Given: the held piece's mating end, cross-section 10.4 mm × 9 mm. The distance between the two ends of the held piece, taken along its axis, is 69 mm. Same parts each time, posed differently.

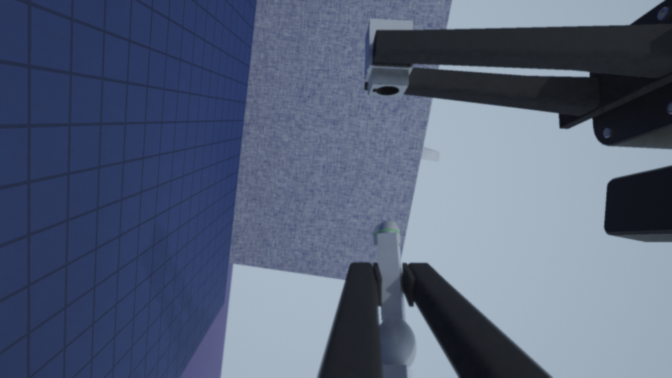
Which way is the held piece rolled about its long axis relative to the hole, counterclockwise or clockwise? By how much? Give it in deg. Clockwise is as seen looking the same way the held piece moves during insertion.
Counterclockwise, 17.7°

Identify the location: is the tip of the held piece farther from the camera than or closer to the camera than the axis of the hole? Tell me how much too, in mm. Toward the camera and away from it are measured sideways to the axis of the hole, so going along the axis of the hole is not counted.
Closer, 2.1 mm
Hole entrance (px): (387, 90)
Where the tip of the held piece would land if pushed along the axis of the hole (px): (388, 88)
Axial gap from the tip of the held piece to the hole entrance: 58.1 mm

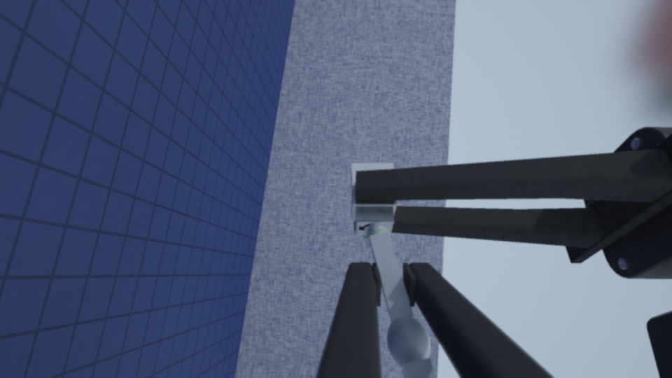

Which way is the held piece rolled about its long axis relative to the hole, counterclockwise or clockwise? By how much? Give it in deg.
Counterclockwise, 6.5°

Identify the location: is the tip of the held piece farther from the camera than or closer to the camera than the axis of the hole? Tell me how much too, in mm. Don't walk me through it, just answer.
Closer, 6.3 mm
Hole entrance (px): (374, 228)
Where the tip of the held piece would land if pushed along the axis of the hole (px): (374, 221)
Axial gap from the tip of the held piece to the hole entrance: 1.9 mm

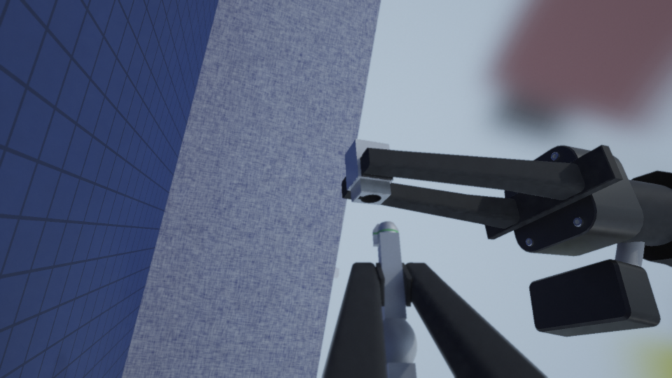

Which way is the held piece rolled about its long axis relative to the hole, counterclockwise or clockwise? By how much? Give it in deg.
Counterclockwise, 19.4°

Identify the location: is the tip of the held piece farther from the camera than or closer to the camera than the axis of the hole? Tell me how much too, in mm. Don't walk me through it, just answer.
Closer, 22.1 mm
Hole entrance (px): (371, 198)
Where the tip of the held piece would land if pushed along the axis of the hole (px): (381, 176)
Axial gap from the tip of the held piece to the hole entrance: 22.2 mm

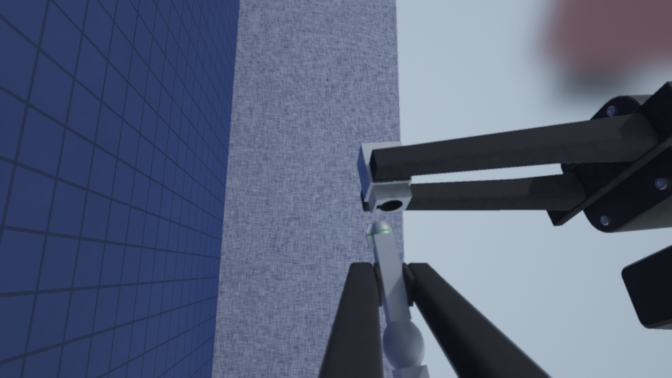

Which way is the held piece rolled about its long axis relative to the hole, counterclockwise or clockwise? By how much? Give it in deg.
Counterclockwise, 5.4°

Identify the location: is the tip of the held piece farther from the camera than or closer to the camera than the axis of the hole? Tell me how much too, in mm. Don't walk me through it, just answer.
Closer, 6.1 mm
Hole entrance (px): (391, 205)
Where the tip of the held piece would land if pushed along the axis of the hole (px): (374, 202)
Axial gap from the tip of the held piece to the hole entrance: 9.7 mm
